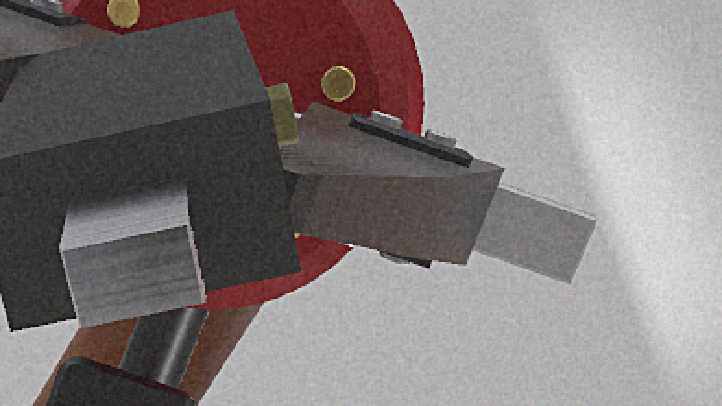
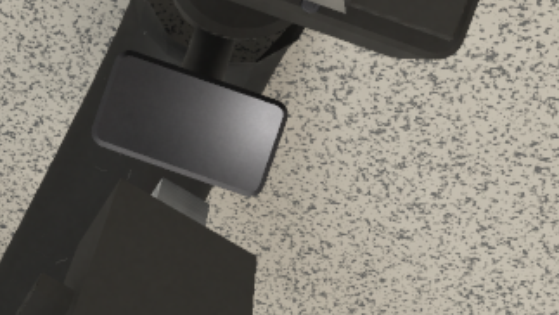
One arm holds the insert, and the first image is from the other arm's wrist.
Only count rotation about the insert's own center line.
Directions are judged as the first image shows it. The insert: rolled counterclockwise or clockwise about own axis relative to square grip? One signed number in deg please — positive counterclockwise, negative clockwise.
29
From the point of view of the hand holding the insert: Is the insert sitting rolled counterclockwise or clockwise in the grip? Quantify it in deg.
Clockwise, 29°
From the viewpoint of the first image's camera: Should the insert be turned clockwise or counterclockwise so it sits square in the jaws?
Clockwise
